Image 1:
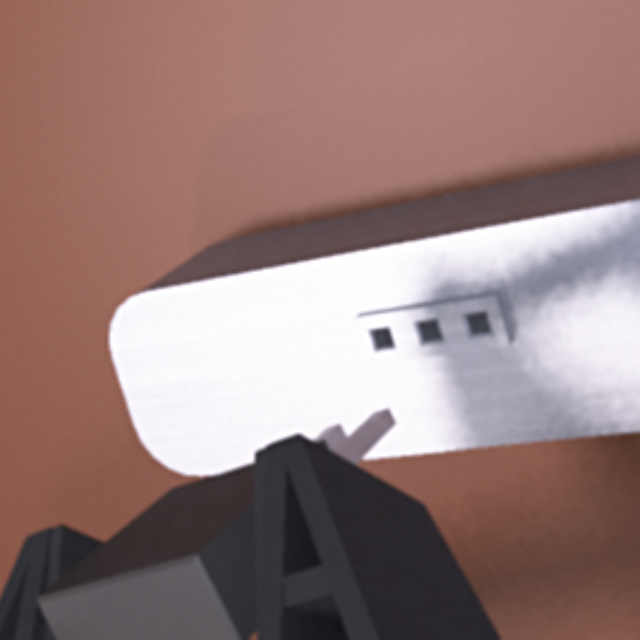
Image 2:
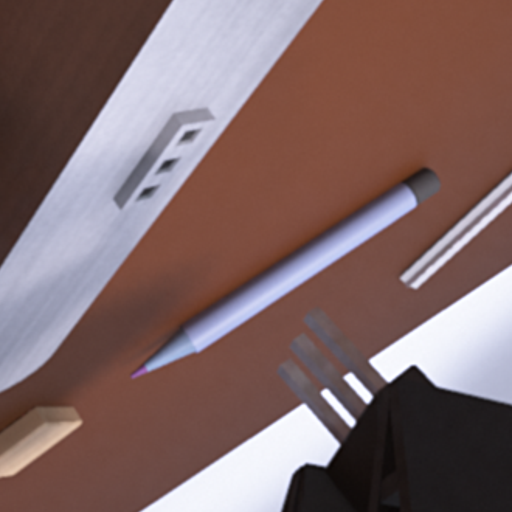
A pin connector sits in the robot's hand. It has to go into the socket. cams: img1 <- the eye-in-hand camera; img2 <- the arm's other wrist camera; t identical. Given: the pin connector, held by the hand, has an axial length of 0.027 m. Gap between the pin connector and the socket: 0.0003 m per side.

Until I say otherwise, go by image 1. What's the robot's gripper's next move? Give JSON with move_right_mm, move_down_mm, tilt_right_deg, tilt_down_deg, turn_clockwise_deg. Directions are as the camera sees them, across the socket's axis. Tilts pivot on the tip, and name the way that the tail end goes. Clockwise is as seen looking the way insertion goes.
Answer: {"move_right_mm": 0.2, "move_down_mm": 0.7, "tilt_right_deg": 8, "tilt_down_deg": -3, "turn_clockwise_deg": 13}
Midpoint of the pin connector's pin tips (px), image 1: [338, 433]
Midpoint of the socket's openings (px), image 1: [428, 332]
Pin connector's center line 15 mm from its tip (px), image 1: [236, 525]
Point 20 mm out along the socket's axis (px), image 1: [359, 417]
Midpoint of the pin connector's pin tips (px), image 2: [296, 340]
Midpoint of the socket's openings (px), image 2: [167, 165]
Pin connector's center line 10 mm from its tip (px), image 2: [358, 409]
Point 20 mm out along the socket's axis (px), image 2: [267, 307]
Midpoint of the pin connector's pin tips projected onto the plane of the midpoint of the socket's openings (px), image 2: [172, 165]
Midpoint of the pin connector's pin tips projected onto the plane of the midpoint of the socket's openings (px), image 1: [427, 324]
